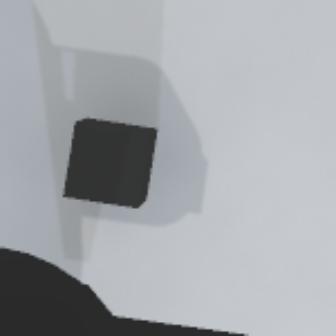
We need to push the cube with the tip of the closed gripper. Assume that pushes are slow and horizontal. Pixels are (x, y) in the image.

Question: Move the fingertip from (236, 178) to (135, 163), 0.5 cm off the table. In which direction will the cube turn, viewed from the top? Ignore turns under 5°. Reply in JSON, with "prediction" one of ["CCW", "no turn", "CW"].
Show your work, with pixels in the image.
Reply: In the image, it goes mostly left.
The center of mass is at (111, 161).
The push's line passes through the center of mass.
Pushing left, through the center of mass, slides it with almost no turn.
Answer: {"prediction": "no turn"}
